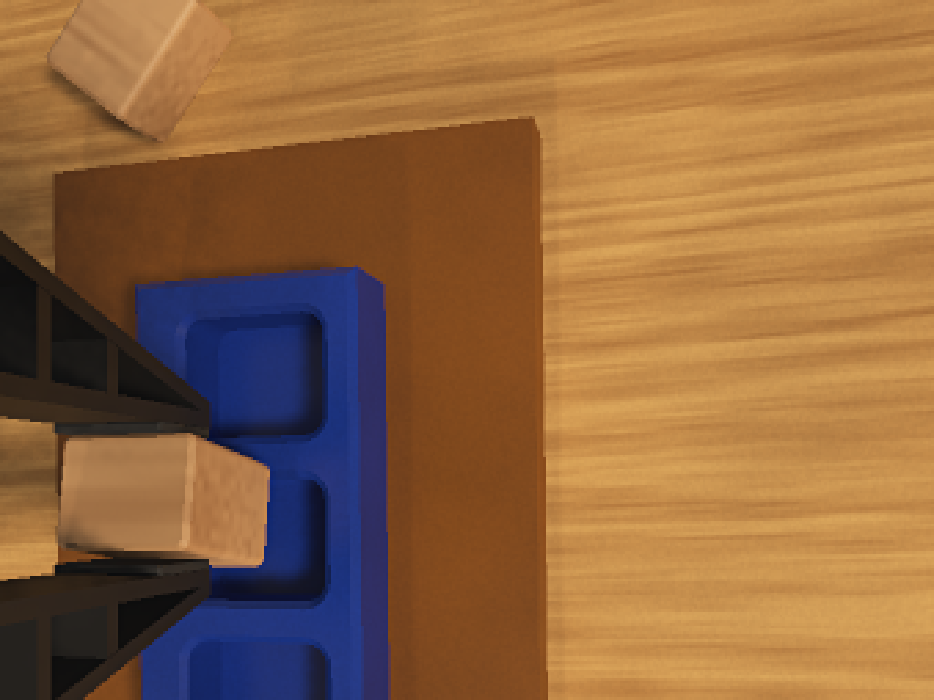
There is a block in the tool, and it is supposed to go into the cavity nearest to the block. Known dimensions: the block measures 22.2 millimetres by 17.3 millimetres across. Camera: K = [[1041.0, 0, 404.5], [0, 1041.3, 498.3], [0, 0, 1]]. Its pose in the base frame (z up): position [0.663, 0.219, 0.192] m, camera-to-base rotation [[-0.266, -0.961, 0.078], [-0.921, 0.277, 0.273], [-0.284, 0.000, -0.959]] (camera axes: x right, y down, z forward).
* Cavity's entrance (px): (251, 539)
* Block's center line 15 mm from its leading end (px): (163, 502)
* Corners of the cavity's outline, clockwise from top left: (183, 480), (321, 477), (323, 602), (184, 600)
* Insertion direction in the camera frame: [0.28, 0.00, 0.96]
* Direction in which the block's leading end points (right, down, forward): [0.30, 0.15, 0.94]
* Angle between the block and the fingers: 9°
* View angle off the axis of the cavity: 25°
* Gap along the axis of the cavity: 5.8 mm
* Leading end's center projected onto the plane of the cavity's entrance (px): (224, 514)
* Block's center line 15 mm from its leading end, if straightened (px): (164, 516)

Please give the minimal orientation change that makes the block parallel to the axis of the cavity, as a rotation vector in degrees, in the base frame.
[-1, -8, 0]

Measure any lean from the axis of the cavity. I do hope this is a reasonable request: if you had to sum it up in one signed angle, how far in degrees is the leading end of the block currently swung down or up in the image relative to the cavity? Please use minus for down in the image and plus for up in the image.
-9°

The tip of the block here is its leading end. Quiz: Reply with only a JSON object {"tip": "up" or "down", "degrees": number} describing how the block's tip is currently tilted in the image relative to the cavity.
{"tip": "down", "degrees": 9}

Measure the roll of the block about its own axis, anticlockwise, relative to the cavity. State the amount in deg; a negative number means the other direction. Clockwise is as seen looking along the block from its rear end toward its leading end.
-1

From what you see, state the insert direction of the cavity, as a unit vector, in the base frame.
[0.00, 0.00, -1.00]

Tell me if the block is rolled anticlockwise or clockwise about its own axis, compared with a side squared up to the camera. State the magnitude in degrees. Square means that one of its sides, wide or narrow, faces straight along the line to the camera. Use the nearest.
Anticlockwise, 14°

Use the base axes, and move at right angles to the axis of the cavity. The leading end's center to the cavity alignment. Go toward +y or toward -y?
-y

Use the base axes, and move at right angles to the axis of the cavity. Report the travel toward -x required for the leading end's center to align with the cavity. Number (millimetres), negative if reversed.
5.6

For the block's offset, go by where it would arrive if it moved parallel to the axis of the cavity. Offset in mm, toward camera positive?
-4.9 mm

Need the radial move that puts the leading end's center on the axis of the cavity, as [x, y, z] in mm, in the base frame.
[-5.6, -3.7, 0.0]
